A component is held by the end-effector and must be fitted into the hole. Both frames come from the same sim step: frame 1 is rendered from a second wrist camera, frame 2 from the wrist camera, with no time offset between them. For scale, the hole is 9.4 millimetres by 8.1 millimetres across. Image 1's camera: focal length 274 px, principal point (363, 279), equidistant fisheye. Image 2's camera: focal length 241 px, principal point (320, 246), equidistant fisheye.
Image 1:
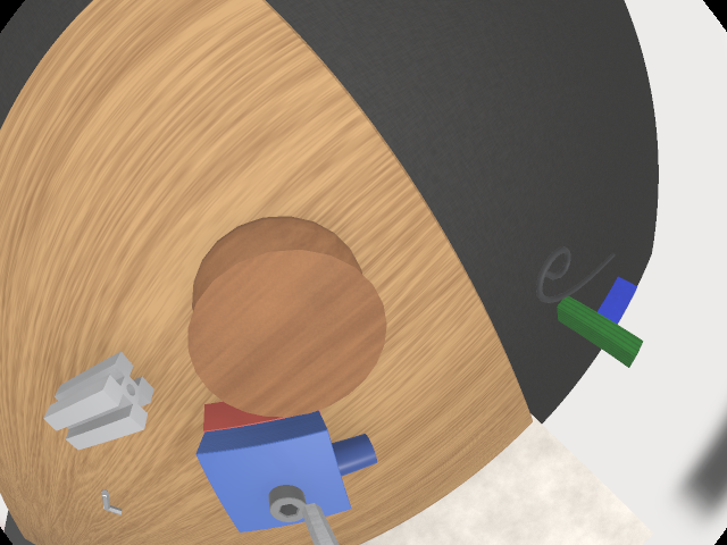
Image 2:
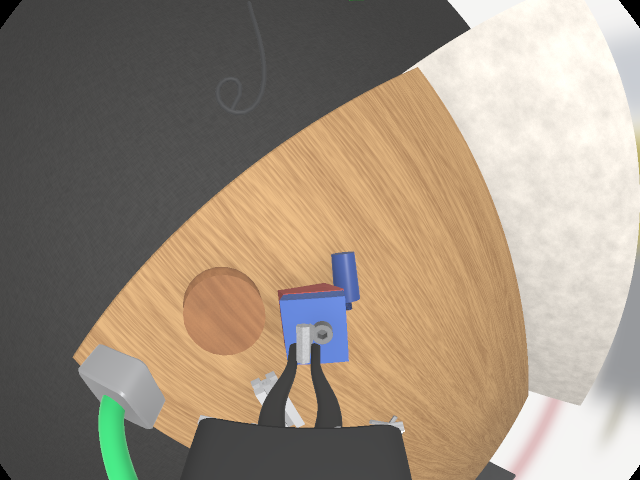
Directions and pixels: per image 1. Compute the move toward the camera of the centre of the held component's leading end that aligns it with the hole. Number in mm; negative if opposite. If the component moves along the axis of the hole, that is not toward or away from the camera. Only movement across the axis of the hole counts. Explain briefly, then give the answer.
Image 1: tip at (310, 508), hole at (288, 510)
Image 2: tip at (310, 328), hole at (322, 335)
Let g be the gap along the axis, d the offset away from image 1's camera, and s the offset to the right in image 1
s ≈ 10.1 mm
In image 1 it looks 0.1 mm out along the axis: 0.71 g + 0.71 d - 0.03 s = 0.1
In image 2 it looks -9.8 mm across the axis (right is positive): 1.0 d + 0.06 s = -9.8
Solving: g = 11.0 mm, d = -10.4 mm
Final answer: -10.4
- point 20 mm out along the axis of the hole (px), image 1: (294, 539)
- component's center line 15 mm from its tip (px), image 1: (320, 531)
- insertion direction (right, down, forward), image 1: [-0.33, 0.04, 0.94]
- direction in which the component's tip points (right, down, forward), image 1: [-0.39, 0.07, 0.92]
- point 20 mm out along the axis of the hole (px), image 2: (322, 344)
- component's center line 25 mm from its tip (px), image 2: (307, 338)
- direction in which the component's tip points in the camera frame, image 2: [0.03, 0.03, 1.00]
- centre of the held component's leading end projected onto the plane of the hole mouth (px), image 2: (310, 323)
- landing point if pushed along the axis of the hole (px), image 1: (306, 494)
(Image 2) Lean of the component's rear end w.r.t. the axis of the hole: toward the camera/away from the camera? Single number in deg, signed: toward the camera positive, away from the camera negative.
4
